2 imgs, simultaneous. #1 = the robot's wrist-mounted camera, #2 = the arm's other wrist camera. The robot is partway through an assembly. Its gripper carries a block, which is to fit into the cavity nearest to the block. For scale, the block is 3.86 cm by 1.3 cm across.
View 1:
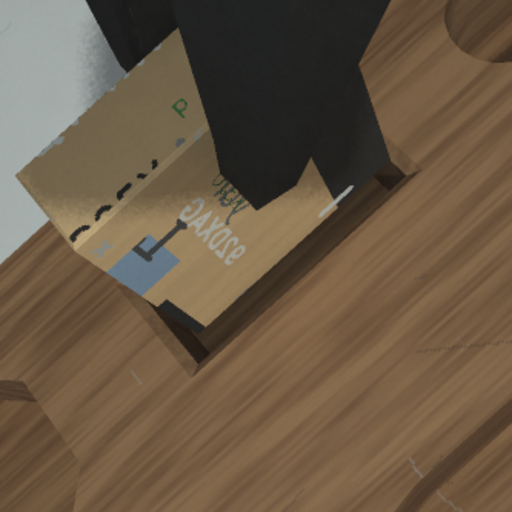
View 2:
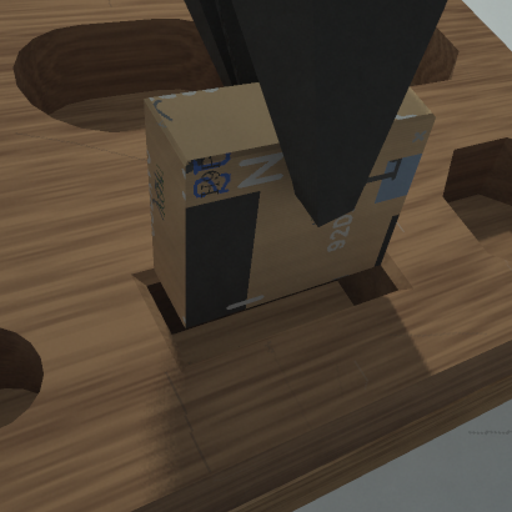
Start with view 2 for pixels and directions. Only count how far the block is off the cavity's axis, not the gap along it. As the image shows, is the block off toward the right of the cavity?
No
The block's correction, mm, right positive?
2 mm
